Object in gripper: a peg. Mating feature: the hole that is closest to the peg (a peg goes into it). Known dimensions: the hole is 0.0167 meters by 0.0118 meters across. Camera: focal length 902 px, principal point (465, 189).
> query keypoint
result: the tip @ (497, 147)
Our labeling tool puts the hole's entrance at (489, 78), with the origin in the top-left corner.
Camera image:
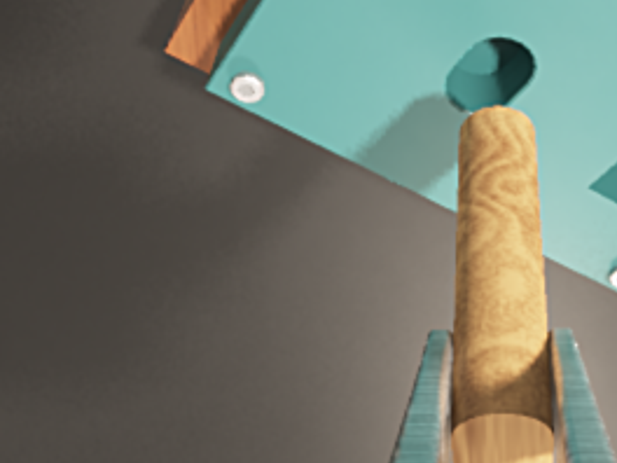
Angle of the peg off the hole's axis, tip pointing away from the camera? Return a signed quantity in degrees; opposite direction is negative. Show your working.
Tip at (497, 147)
50 mm back along its center line: (502, 447)
If it were straight, that would be at (502, 447)
The difference has a component of 0.0 px further from the camera
At about 4.39 px/mm, that's 0.0 / 4.39 = 0.0 mm
Its rear end leans asin(0.0 / 50) = 0° that way
Answer: 0

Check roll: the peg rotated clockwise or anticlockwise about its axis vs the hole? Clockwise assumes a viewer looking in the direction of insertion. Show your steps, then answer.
Across its tip, its midline runs from (459, 148) to (534, 147)
Matched to the hole, that would run from (466, 131) to (526, 163)
So it's rolled about 37° anticlockwise
Answer: Anticlockwise

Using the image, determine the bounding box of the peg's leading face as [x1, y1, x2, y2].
[459, 107, 535, 185]

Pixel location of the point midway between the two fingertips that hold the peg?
(500, 353)

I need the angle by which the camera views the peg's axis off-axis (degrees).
43

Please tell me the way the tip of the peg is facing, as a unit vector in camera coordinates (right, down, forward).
[0.01, -0.71, 0.70]

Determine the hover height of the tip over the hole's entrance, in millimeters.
16.7

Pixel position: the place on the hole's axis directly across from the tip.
(490, 146)

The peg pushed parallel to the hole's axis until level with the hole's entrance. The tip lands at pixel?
(496, 79)
